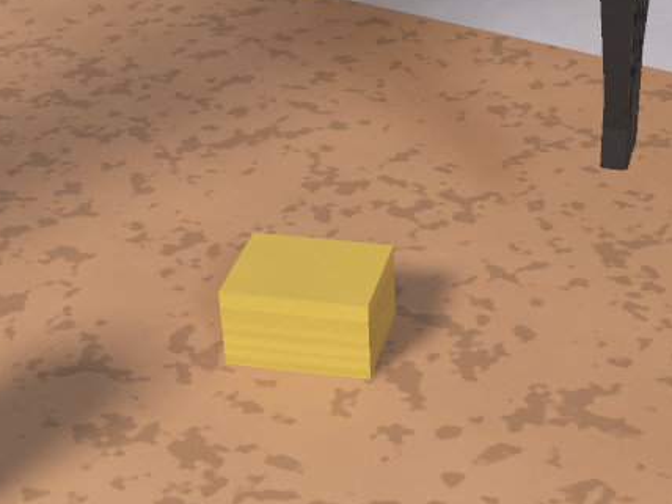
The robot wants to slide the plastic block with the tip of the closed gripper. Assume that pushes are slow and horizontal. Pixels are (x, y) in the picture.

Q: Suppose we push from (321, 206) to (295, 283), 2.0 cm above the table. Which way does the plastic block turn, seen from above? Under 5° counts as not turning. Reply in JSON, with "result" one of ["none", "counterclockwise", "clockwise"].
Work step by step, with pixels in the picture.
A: In the picture, it goes mostly down.
The center of mass is at (310, 303). Projected to the push's height, it's at (309, 282).
The push's line passes left of the center of mass.
Pushing down, left of the center of mass, turns it counterclockwise.
Answer: {"result": "counterclockwise"}
